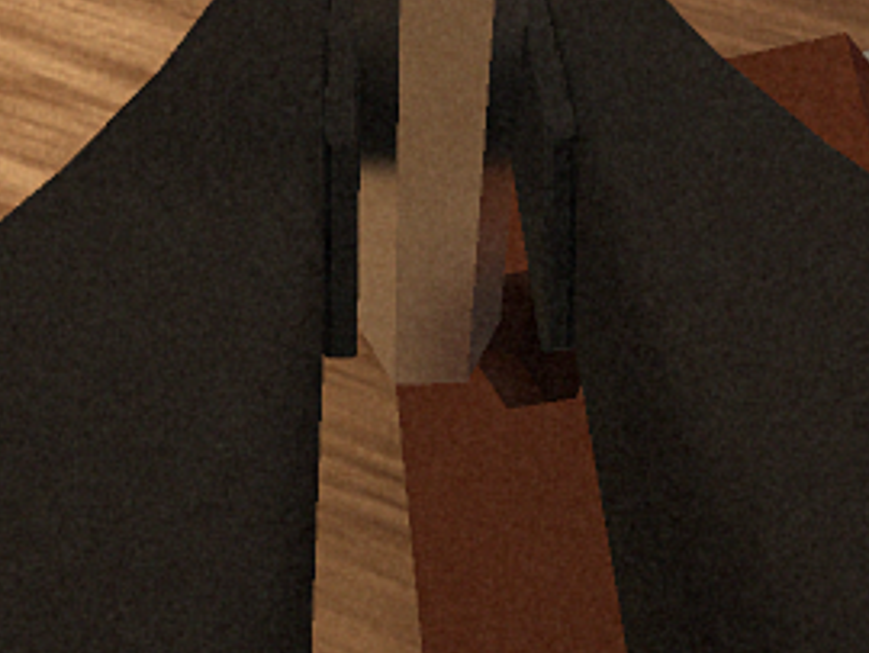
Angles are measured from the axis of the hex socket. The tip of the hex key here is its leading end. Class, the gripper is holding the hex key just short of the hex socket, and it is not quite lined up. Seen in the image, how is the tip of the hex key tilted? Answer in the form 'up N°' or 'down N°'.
down 27.2°
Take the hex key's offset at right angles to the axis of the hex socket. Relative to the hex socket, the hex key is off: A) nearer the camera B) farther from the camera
B
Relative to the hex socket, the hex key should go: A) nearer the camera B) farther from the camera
A
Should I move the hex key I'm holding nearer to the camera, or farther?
I should move it nearer.
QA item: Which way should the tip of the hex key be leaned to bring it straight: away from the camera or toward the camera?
The tip should be leaned 18.1° toward the camera.
